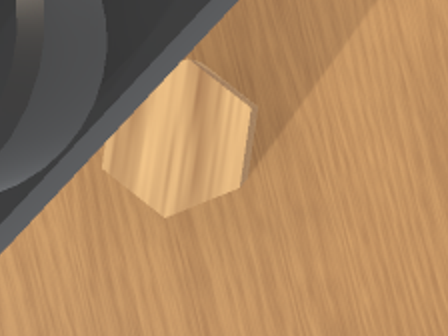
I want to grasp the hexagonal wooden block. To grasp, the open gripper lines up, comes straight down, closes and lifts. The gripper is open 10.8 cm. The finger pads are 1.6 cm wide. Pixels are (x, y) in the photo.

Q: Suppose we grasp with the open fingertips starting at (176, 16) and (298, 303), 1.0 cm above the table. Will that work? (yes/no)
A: yes
